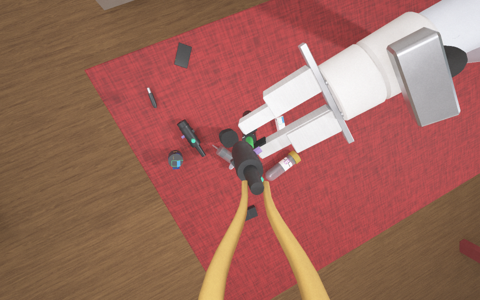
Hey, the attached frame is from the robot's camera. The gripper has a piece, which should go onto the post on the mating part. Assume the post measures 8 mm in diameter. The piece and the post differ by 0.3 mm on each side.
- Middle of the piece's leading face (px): (241, 150)
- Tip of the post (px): (249, 147)
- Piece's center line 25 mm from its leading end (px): (245, 158)
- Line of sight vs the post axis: 25°
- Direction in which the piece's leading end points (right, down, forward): [-0.11, -0.30, 0.95]
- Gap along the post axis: 5.8 mm
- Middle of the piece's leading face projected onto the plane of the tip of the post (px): (241, 147)
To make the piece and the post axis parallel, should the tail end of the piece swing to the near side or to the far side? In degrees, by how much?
8° to the far side
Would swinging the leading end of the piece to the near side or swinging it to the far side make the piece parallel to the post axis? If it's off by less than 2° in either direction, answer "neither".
Near side
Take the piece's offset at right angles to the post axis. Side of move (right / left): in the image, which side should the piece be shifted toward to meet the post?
Right
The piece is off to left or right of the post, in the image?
Left
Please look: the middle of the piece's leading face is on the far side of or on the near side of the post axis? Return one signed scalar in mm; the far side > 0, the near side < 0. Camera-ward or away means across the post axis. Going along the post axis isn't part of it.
0.3
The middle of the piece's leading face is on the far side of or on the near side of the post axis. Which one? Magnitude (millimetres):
0.3 mm to the far side
